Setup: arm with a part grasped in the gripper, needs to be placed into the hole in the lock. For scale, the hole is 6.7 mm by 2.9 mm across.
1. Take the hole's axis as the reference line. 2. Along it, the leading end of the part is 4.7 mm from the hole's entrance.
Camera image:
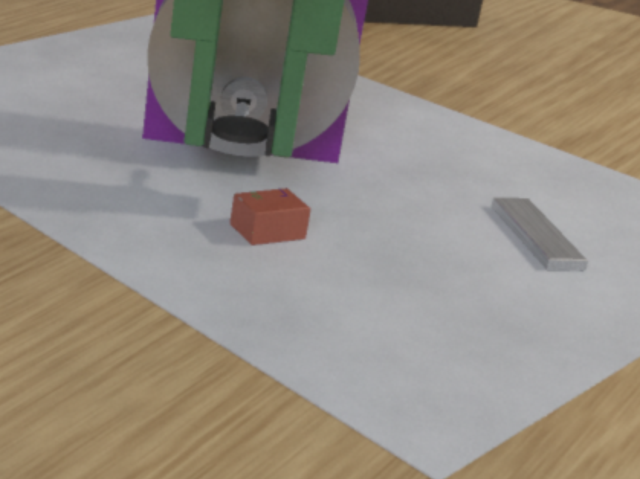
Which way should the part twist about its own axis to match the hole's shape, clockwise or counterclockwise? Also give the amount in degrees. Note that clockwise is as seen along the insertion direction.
Can't tell exactly from this view: probably between 21.0 degrees clockwise and 9.0 degrees counterclockwise. I'd look again from closer, or from another side.
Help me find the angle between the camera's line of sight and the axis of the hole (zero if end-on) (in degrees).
20.7 degrees
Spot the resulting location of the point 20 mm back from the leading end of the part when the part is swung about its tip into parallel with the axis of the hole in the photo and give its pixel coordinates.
[241, 120]
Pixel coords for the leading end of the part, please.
[243, 104]
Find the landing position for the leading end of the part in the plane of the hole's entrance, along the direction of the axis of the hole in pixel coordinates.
[243, 101]
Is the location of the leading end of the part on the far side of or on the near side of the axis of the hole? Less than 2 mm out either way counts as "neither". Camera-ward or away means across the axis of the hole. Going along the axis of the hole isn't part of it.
neither
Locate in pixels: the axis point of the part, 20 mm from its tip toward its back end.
[241, 120]
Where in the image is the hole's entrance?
[243, 101]
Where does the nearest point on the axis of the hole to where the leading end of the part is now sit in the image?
[243, 104]
